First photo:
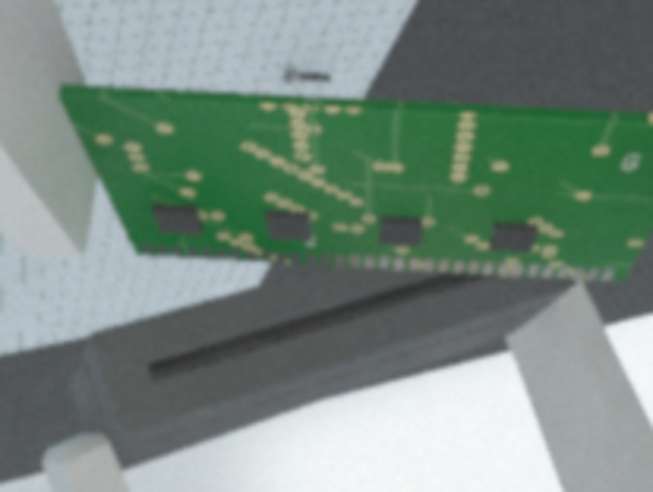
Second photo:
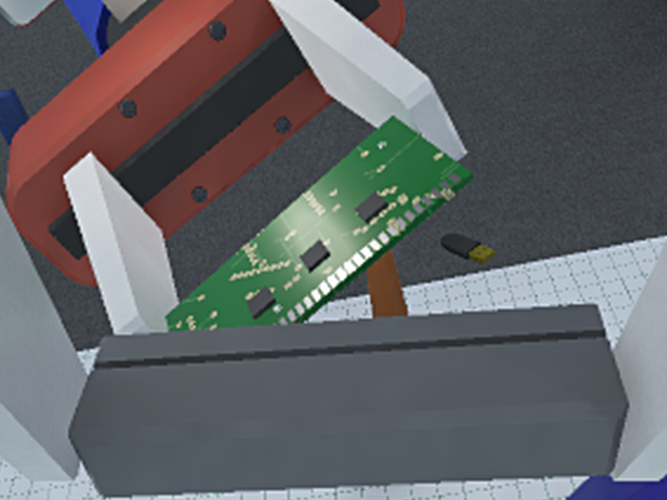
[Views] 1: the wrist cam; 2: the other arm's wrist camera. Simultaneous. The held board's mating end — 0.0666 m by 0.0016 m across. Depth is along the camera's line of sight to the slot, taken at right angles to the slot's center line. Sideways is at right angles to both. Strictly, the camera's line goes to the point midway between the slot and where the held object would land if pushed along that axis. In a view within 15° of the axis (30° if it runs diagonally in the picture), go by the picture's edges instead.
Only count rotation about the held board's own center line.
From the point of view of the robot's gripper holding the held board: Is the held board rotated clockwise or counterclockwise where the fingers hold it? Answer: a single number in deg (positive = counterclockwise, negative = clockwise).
-3

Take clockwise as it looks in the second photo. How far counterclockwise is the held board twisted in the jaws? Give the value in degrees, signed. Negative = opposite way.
3

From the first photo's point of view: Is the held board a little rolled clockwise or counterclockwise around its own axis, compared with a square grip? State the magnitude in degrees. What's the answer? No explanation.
clockwise, 3°
